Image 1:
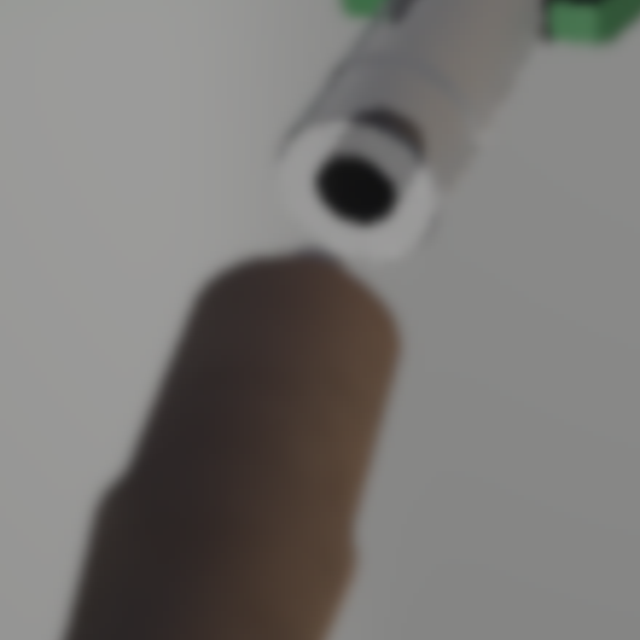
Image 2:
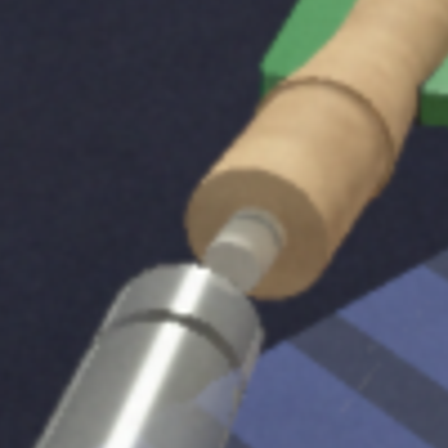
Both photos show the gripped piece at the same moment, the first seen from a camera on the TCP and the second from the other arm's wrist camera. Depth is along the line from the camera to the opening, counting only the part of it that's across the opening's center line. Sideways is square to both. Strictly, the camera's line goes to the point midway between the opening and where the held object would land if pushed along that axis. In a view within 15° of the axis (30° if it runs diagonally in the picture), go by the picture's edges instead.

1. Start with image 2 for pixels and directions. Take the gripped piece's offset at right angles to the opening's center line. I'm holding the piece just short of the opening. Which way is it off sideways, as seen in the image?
Right.

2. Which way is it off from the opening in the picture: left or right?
Right

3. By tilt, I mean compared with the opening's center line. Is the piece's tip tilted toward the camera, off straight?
No.

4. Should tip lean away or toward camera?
toward

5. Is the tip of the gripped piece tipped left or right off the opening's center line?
Left

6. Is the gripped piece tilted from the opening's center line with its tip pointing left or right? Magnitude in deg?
8.4° left
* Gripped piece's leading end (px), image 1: [314, 278]
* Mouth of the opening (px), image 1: [356, 190]
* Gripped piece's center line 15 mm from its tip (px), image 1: [258, 447]
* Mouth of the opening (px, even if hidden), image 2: [187, 328]
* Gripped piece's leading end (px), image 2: [231, 267]
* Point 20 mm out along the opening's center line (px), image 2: [242, 205]
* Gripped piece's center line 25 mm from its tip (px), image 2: [331, 133]
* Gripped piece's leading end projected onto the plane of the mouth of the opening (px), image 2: [202, 334]
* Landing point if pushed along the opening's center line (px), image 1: [372, 186]
